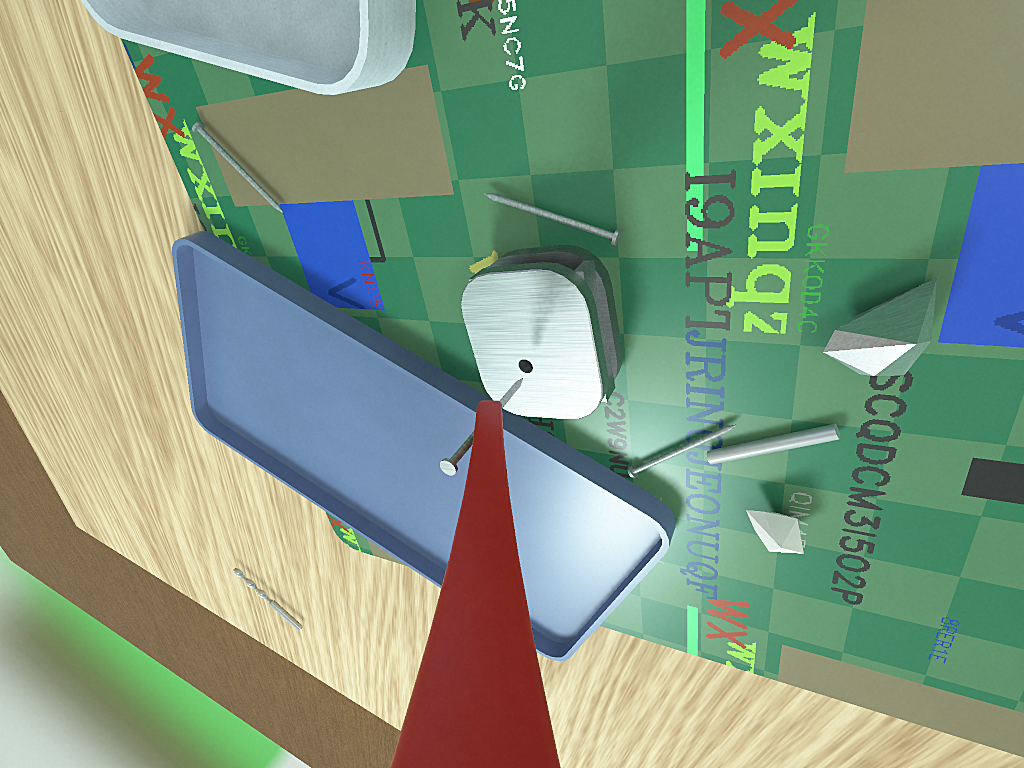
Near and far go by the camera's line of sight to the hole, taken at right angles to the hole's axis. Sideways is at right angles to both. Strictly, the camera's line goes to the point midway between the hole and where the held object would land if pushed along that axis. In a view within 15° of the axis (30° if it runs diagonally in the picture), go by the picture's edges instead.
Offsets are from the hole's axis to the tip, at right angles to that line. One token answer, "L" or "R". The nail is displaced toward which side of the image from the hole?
R
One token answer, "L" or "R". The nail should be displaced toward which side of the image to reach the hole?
L
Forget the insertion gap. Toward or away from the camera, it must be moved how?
Away from the camera
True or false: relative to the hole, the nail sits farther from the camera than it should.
False
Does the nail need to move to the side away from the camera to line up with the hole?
Yes
